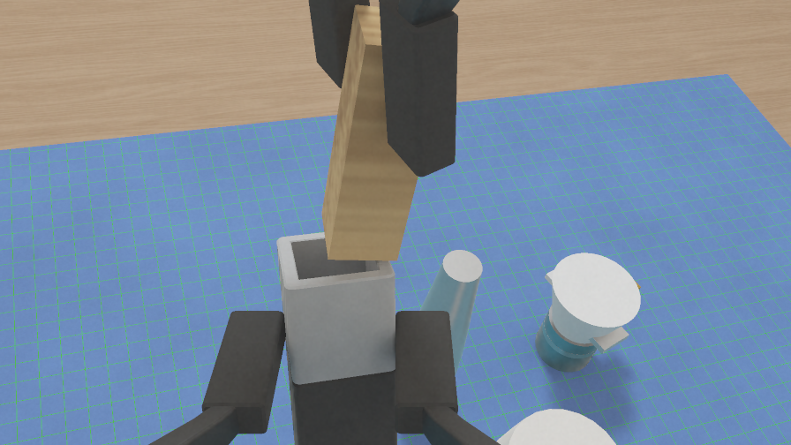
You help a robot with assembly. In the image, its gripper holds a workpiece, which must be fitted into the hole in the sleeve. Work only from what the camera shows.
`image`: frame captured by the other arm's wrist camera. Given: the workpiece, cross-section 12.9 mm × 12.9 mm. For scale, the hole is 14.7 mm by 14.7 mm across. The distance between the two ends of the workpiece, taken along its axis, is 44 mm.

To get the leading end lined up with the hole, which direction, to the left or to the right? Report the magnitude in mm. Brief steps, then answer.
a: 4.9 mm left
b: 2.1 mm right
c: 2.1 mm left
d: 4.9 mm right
Leading end at (358, 236), hole at (333, 255)
Gap along the axis ≈ 3.2 mm
Pushed straight in, it lands at (359, 251)
Its miss has a component of 25.8 px to the right
Scale that way ≈ 5.26 px/mm
Offset = 25.8 / 5.26 = 4.9 mm
So: a
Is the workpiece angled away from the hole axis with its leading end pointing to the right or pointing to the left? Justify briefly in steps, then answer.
Leading end at (358, 236)
20 mm back along its center line: (375, 151)
If it were straight, that would be at (354, 137)
The difference has a component of 19.6 px to the right
At about 5.68 px/mm, that's 19.6 / 5.68 = 3.5 mm
Its back end leans asin(3.5 / 20) = 10° that way, so its leading end points to the left
So: Left
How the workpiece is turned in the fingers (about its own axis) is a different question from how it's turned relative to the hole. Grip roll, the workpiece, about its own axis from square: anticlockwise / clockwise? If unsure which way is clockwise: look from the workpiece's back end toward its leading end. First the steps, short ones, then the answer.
Across its leading end, its midline runs from (324, 235) to (391, 237)
Square in the fingers, that would run from (328, 244) to (387, 229)
So it's rolled about 21° clockwise
So: Clockwise
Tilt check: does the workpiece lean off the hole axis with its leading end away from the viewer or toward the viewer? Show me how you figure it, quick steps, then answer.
If it were straight, the workpiece would be seen about 62° from end-on
It's seen about 49° from end-on
Its back end leans 62 - 49 = 13° toward the viewer, so its leading end points away from the viewer
So: Away
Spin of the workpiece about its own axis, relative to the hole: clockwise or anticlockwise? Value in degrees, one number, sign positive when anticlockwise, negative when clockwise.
-2
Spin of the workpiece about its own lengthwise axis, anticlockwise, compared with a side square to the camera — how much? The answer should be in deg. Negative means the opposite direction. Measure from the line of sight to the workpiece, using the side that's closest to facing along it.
15
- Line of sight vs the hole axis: 61°
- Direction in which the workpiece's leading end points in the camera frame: [-0.18, 0.76, 0.62]
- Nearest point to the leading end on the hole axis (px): (332, 240)
